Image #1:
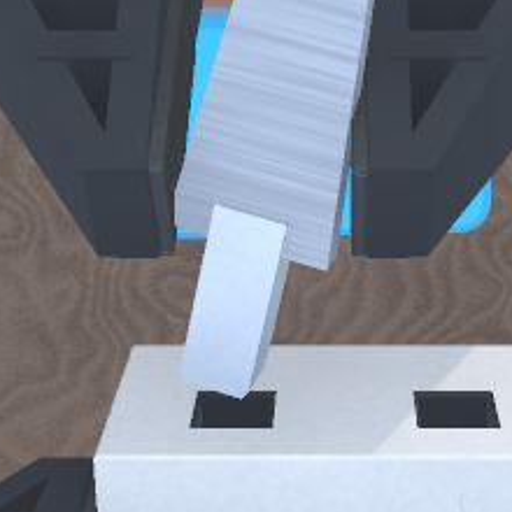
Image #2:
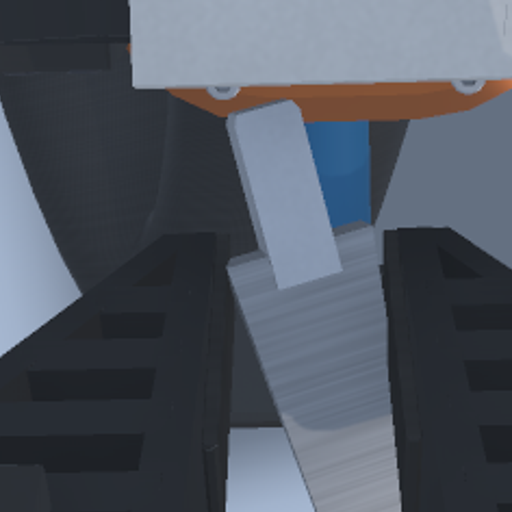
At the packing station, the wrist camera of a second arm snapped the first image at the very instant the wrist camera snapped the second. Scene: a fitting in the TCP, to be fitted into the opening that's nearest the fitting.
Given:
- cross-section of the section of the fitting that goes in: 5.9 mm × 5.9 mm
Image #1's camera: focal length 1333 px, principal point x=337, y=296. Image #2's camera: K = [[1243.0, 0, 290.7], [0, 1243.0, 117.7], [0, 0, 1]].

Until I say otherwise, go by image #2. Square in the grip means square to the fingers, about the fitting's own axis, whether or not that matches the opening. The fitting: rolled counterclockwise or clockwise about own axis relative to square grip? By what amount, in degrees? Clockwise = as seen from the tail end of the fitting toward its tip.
11° clockwise
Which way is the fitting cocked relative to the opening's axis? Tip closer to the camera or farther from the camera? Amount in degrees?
0°
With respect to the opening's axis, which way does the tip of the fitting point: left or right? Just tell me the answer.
Left
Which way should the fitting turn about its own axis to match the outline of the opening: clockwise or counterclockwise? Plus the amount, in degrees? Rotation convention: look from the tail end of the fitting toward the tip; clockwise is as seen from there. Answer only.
11° counterclockwise
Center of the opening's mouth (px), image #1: x=234, y=409
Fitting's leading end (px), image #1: x=220, y=378
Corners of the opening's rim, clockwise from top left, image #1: x=201, y=393, x=272, y=393, x=268, y=426, x=193, y=426
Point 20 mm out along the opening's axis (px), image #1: x=226, y=182
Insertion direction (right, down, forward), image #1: [0.00, 0.93, 0.37]
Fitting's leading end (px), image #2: x=259, y=106
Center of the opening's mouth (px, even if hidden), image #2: x=270, y=76
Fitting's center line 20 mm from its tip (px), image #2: x=316, y=320
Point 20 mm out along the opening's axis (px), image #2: x=277, y=297
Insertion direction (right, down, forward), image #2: [-0.03, -1.00, -0.09]
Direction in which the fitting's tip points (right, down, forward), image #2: [-0.25, -0.96, -0.08]
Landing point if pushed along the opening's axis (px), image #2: x=258, y=77
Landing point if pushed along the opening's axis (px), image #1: x=221, y=406
